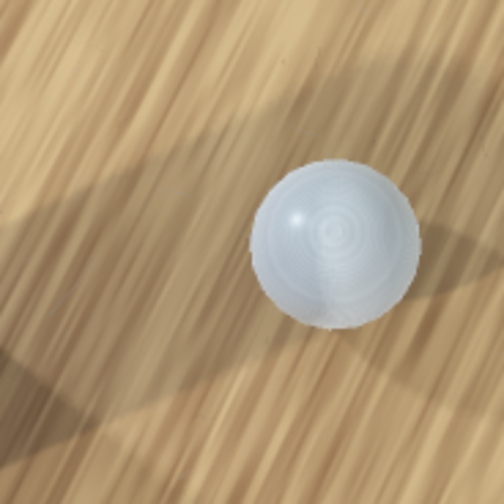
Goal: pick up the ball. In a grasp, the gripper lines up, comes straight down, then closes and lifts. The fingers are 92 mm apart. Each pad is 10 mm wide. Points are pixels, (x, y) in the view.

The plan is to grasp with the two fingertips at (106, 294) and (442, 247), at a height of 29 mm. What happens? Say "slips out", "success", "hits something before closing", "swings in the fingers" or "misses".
success
